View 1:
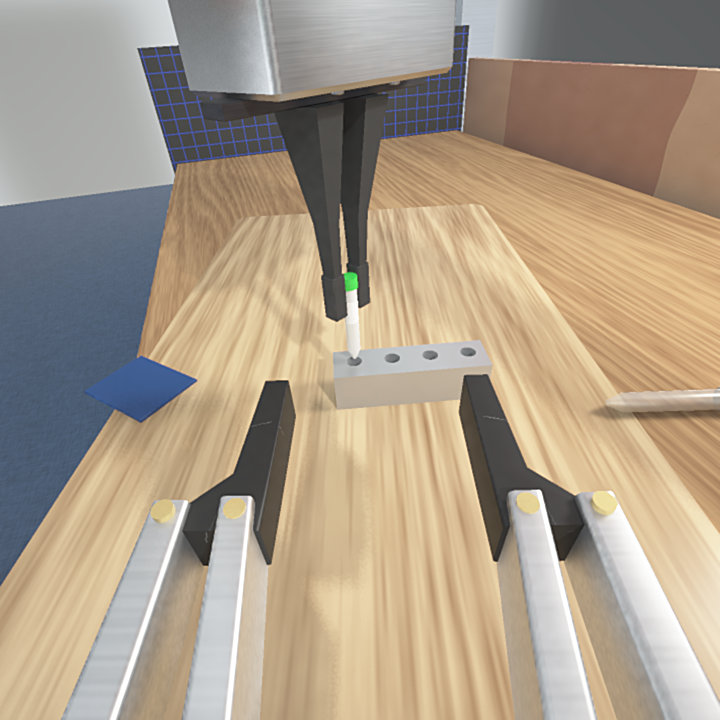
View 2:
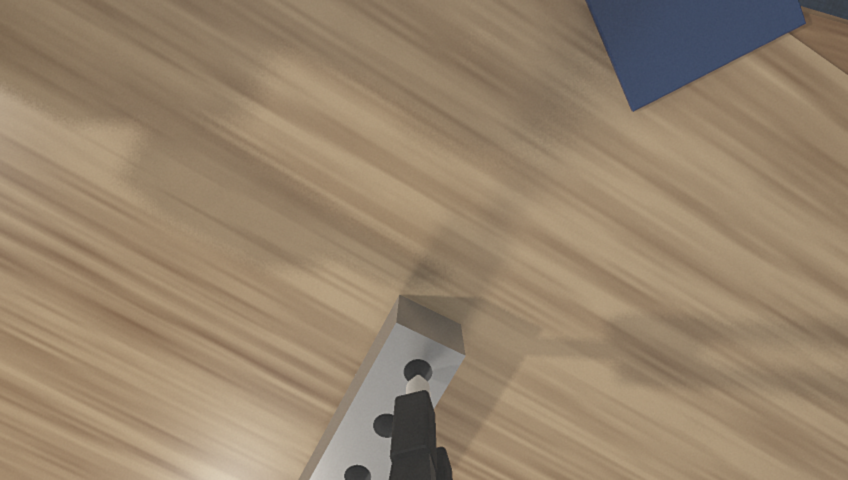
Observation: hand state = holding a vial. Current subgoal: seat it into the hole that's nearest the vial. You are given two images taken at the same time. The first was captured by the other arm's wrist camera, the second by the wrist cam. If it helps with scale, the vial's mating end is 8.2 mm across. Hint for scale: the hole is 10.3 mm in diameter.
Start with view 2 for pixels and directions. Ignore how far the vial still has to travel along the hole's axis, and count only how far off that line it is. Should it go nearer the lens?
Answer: Yes
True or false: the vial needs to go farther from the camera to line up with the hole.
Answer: False
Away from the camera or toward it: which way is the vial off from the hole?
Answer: away
